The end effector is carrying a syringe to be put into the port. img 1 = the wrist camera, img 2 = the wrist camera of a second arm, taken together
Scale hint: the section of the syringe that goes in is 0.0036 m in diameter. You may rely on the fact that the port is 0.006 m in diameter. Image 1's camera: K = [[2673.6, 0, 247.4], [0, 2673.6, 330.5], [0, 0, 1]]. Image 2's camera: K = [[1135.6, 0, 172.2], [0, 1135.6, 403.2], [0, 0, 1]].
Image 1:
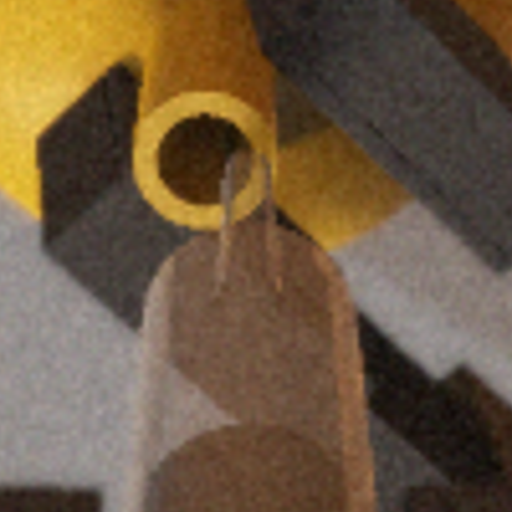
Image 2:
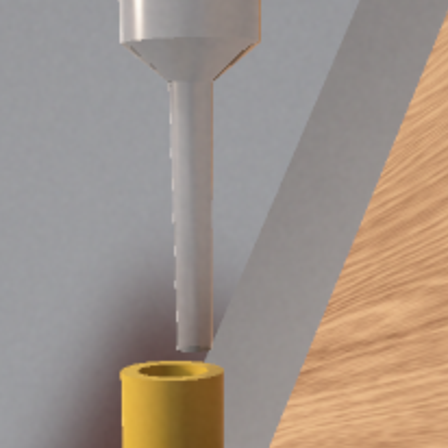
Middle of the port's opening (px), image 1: (204, 160)
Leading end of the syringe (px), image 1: (247, 172)
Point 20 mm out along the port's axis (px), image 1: (199, 272)
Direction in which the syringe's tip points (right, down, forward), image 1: [0.00, -0.38, 0.93]
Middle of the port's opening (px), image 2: (172, 370)
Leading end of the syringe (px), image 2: (194, 349)
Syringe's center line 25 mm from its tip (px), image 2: (190, 38)
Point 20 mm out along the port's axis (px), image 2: (169, 132)
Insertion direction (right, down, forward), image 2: [0.01, 0.98, 0.22]
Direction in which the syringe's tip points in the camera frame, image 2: [0.02, 0.97, 0.23]
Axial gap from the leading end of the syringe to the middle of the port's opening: 2.2 mm
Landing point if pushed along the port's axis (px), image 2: (194, 374)
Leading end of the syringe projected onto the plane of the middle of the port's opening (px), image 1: (247, 161)

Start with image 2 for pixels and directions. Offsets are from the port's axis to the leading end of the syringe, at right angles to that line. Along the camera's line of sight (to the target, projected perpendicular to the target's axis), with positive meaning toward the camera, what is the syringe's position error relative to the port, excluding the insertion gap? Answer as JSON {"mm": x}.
{"mm": 1.9}

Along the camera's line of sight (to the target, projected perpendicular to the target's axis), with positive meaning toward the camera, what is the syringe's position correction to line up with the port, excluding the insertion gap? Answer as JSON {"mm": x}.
{"mm": -1.9}

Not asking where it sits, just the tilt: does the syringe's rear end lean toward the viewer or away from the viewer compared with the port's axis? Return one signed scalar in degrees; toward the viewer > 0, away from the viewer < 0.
1

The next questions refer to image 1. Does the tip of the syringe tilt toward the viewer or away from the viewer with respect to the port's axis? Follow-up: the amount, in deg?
Toward, 1°
